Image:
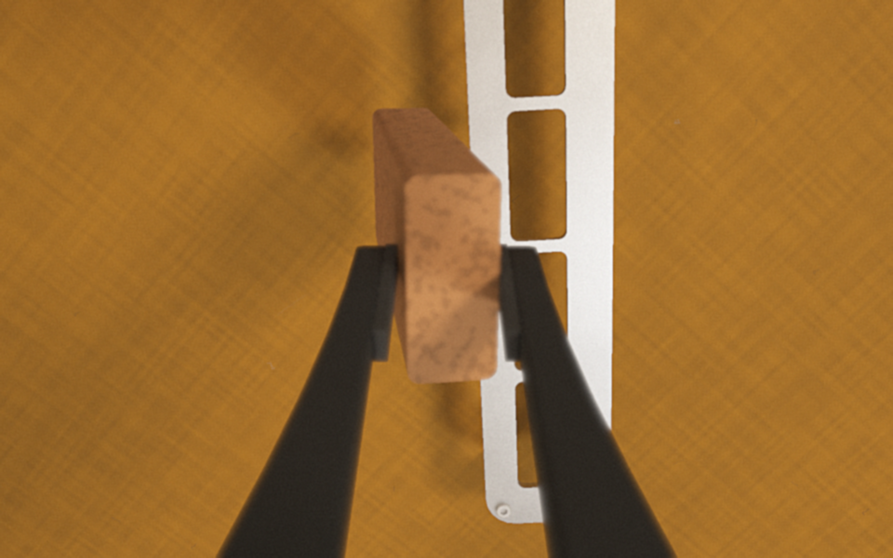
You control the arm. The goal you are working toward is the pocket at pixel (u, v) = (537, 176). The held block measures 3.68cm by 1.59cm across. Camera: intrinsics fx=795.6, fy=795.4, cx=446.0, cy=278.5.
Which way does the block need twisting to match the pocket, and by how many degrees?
Counterclockwise, 3.1°
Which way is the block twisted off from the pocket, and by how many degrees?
Clockwise, 3.1°
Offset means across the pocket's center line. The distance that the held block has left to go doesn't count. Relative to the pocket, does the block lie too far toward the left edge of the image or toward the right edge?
It lies too far toward the left edge.
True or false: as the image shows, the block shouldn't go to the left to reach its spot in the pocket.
True
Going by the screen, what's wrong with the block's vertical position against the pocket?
It's high
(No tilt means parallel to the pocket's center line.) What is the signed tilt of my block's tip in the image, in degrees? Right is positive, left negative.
-8.4°
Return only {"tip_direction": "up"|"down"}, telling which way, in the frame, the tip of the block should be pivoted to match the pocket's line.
{"tip_direction": "down"}
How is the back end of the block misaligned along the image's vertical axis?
Tilted down
